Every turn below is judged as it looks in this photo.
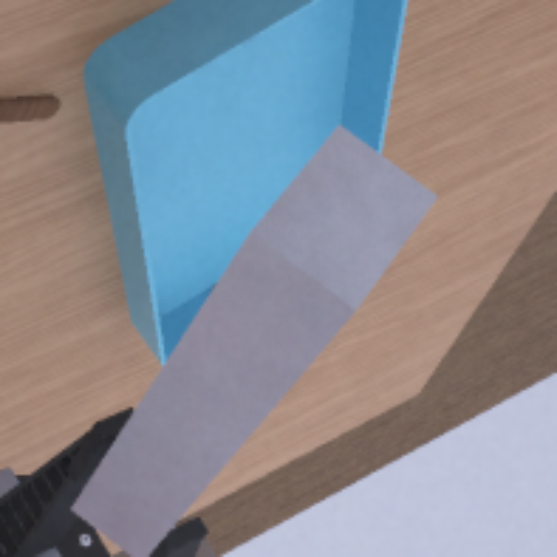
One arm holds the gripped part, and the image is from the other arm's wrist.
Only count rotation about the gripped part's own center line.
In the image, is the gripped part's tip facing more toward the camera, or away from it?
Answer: toward
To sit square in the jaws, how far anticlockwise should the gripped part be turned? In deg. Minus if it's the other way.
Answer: -24
